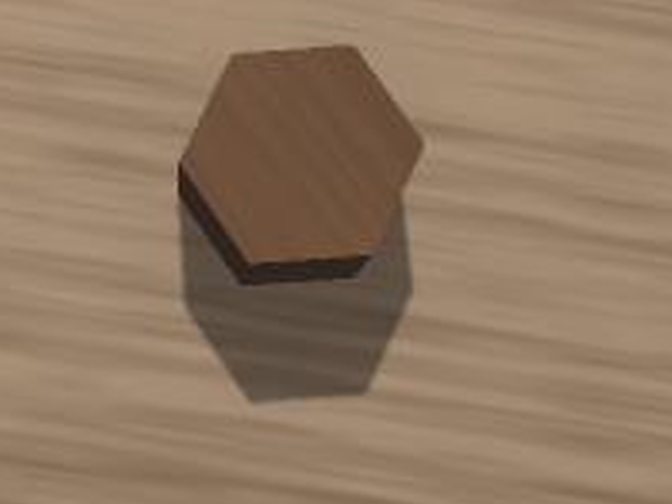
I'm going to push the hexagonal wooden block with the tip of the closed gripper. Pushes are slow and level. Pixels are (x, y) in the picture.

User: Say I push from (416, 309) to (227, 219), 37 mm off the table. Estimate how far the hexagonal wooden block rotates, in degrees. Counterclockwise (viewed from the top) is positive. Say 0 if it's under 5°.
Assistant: -42
